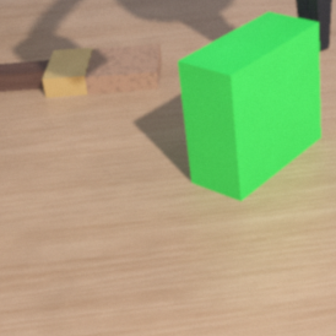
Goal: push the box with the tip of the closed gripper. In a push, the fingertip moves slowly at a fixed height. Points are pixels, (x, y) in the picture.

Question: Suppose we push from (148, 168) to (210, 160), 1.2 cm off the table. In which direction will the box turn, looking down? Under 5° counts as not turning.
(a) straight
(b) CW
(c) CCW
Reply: c
